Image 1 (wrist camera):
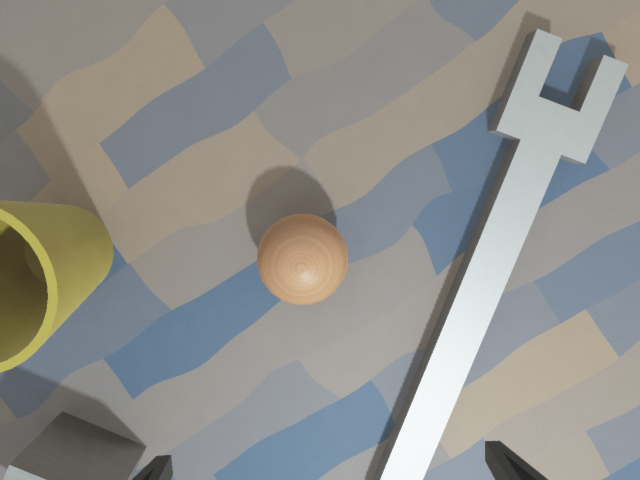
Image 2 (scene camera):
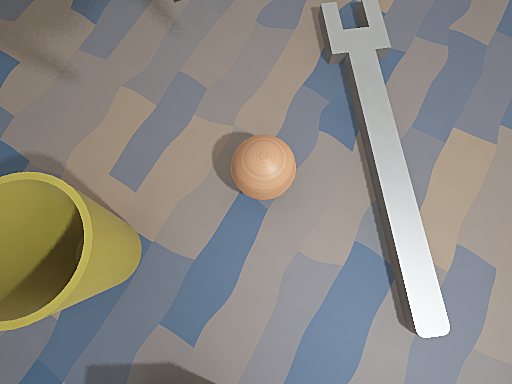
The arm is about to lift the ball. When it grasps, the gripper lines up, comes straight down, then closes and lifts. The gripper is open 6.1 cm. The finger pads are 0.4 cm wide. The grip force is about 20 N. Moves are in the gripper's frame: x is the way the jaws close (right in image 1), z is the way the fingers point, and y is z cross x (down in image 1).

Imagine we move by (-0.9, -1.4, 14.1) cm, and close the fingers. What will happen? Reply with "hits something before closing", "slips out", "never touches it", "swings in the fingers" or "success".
success

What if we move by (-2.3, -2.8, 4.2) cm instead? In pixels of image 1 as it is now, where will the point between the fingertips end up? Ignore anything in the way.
(235, 272)

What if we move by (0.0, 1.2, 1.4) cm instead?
(329, 472)

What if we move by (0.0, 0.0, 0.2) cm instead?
(329, 452)
